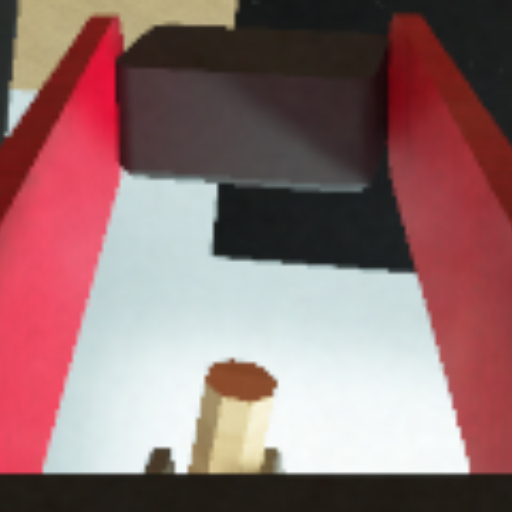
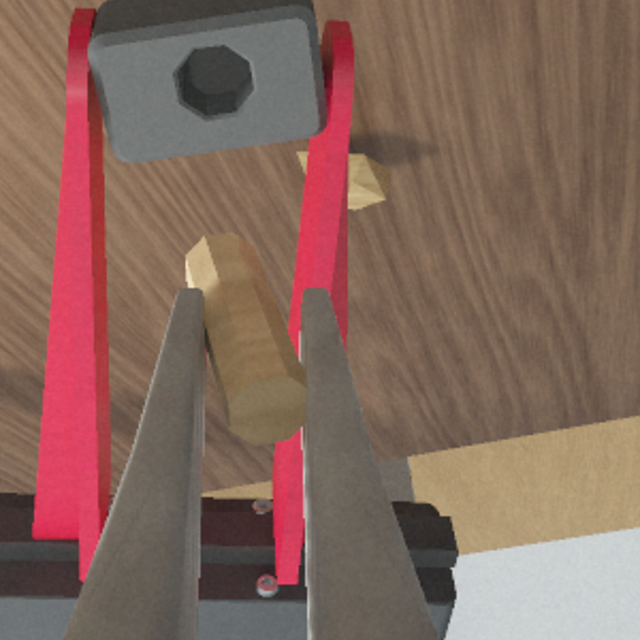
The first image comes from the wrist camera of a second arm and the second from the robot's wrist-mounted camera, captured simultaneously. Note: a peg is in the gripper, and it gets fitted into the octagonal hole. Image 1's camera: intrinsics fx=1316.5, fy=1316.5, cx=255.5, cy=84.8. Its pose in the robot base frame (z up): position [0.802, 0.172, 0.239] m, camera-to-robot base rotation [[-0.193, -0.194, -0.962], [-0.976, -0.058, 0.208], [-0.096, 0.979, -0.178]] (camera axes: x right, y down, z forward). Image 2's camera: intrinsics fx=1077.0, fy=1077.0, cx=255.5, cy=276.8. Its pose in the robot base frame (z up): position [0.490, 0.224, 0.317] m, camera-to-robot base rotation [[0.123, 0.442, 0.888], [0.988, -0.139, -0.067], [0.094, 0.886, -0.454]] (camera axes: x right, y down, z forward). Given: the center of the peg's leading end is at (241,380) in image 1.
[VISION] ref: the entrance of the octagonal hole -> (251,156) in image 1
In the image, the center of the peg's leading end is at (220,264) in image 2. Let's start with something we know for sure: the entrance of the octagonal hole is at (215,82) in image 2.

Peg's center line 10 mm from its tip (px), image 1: (229,441)
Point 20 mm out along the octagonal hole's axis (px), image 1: (252,285)
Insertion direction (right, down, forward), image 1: [-0.01, -0.95, -0.30]
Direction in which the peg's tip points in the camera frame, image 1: [0.17, -0.92, -0.34]
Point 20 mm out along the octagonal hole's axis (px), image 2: (214,144)
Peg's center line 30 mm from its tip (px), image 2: (266,396)
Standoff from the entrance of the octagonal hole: 27 mm
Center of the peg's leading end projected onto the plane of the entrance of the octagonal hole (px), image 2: (220,170)
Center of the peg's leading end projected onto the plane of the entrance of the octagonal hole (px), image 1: (239,197)
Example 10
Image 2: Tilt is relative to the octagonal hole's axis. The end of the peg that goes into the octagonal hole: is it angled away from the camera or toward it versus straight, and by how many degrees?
Away from the camera, 2°
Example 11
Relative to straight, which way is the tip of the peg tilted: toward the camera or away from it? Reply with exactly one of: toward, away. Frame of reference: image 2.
away
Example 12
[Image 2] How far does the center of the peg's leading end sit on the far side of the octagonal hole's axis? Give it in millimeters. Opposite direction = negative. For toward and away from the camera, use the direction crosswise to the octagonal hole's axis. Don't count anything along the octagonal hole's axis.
15
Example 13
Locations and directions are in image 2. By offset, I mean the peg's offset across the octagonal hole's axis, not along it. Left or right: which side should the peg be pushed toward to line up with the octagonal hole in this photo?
left
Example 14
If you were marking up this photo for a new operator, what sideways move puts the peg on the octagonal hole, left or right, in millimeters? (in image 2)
Left, 1 mm
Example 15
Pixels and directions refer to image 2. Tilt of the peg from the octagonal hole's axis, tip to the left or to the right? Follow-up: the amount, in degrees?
Left, 10 degrees
